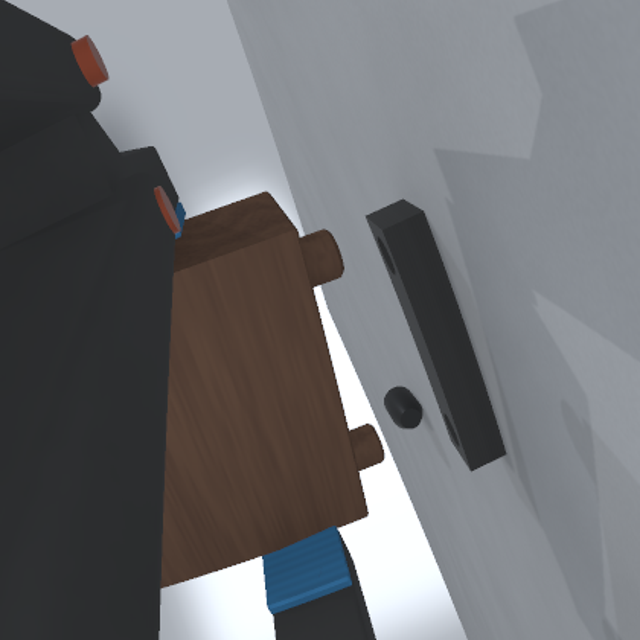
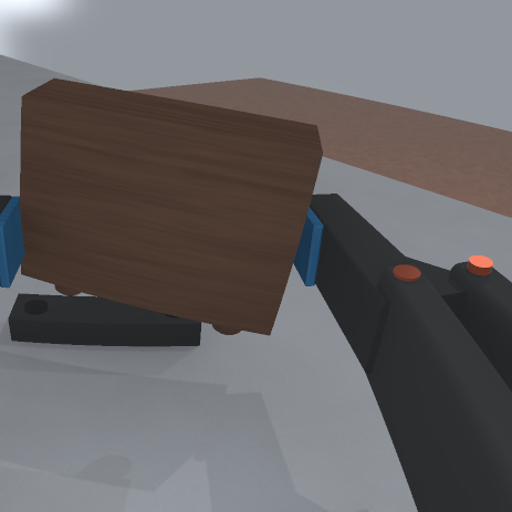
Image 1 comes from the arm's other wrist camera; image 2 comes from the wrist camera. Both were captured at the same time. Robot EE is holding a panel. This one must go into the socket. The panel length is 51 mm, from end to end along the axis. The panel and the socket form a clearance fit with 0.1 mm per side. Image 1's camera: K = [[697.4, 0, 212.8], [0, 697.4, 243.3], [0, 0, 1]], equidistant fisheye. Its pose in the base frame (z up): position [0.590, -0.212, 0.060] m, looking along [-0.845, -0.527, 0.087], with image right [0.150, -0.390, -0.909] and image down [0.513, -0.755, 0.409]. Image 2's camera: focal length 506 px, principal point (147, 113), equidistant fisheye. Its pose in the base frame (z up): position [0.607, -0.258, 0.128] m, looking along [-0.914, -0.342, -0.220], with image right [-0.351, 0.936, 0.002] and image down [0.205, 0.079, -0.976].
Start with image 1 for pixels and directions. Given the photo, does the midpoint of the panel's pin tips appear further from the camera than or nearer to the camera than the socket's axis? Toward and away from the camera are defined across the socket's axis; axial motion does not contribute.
Nearer
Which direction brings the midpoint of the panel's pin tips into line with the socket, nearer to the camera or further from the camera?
Further
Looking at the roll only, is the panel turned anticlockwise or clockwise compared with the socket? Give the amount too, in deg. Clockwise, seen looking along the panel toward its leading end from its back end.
Clockwise, 14 degrees
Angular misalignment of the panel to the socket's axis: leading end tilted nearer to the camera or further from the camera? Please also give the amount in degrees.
Further, 8 degrees
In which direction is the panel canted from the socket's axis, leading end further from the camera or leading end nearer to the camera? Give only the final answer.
Further
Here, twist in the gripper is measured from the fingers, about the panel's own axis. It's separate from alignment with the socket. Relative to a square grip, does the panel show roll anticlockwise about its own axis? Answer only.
No
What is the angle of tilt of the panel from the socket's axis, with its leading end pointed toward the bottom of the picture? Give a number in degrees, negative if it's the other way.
+3
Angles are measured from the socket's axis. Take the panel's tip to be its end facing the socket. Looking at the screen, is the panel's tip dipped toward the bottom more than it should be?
Yes
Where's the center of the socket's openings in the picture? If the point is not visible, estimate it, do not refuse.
(422, 348)
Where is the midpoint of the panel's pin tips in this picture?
(359, 356)
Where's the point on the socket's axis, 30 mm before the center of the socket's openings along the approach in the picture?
(280, 411)
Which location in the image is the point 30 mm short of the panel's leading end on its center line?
(186, 420)
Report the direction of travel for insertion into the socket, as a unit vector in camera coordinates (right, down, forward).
[0.91, -0.41, -0.09]
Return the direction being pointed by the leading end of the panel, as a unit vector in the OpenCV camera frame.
[0.94, -0.33, 0.04]
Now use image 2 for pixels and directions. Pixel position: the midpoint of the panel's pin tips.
(146, 308)
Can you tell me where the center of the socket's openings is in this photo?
(105, 309)
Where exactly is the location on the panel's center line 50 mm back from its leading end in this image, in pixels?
(172, 116)
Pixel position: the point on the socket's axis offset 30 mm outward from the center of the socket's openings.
(101, 215)
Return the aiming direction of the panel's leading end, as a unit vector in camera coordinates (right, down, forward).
[-0.11, 0.94, 0.32]
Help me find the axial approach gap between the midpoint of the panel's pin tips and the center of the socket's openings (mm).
12.5 mm
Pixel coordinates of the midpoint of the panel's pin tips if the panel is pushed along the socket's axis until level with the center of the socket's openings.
(146, 346)
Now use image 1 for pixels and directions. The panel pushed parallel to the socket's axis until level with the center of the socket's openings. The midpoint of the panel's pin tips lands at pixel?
(428, 324)
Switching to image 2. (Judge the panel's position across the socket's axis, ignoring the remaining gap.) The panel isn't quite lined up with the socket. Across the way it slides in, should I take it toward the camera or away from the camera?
away
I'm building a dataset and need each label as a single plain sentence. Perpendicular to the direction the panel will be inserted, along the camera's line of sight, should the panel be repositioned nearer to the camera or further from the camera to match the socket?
It should be repositioned further from the camera.
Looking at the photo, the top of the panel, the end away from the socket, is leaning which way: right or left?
right
